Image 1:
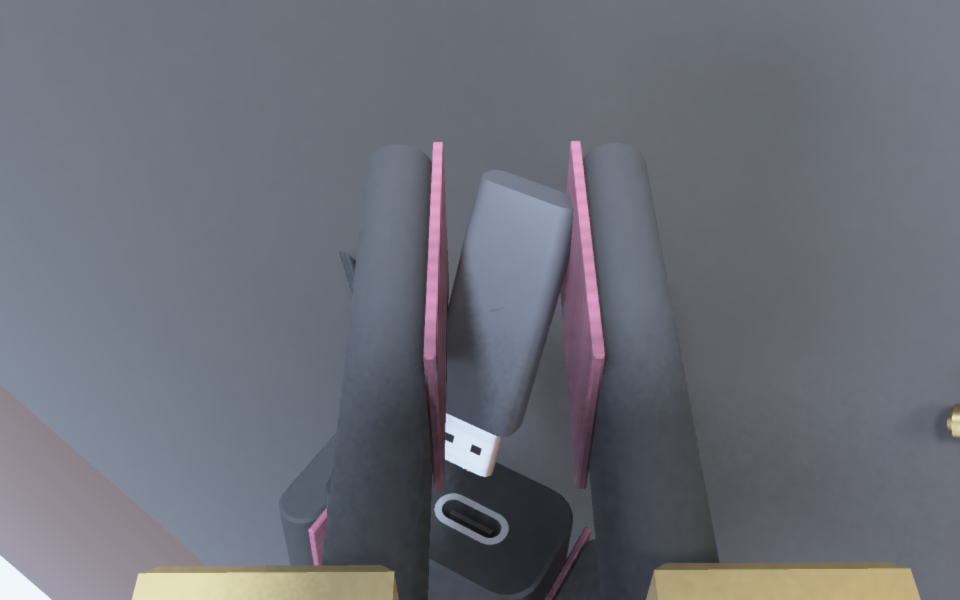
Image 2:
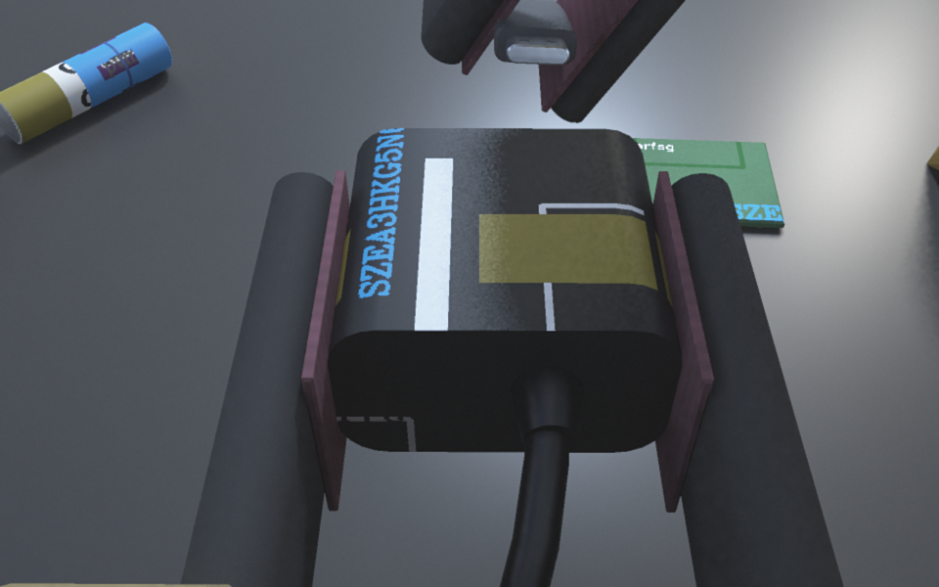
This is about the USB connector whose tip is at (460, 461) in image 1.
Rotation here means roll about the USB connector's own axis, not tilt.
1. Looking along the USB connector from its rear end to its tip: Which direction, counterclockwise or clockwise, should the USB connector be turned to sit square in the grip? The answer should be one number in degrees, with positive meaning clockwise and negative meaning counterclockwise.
-25
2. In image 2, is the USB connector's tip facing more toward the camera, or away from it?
toward
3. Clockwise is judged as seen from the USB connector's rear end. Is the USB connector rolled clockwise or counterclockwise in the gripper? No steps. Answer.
clockwise
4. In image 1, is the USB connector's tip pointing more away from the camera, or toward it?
away
